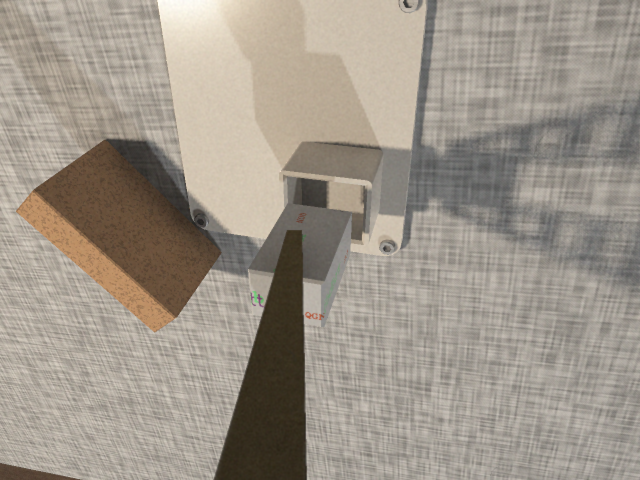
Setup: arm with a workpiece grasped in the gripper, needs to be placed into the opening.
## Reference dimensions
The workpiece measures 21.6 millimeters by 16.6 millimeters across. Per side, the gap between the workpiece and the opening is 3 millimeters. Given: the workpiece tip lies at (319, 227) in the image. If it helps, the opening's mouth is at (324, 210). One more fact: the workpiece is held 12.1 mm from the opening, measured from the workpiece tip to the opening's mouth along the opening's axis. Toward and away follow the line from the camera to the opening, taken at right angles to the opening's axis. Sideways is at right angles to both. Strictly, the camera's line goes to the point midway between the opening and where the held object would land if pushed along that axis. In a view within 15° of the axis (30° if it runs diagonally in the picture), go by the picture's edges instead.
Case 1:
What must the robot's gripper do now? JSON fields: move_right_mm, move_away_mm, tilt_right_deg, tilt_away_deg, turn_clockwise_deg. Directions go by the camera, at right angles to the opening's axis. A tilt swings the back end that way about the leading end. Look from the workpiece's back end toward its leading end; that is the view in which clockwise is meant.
{"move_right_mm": -1.1, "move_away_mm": 1.1, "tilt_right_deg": 0, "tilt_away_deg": 0, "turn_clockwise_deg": 0}
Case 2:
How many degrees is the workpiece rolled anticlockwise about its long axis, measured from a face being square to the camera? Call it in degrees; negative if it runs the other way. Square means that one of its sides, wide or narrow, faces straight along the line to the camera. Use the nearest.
21
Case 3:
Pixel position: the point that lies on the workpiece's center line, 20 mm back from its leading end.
(303, 262)
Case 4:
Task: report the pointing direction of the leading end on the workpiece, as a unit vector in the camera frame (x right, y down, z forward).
[0.25, -0.54, 0.80]
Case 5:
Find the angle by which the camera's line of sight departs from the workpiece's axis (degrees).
35°
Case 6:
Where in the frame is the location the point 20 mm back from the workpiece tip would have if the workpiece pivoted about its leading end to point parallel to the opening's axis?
(303, 262)
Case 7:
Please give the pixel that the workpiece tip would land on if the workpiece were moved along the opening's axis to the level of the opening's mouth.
(328, 209)
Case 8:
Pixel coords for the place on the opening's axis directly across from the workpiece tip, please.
(315, 228)
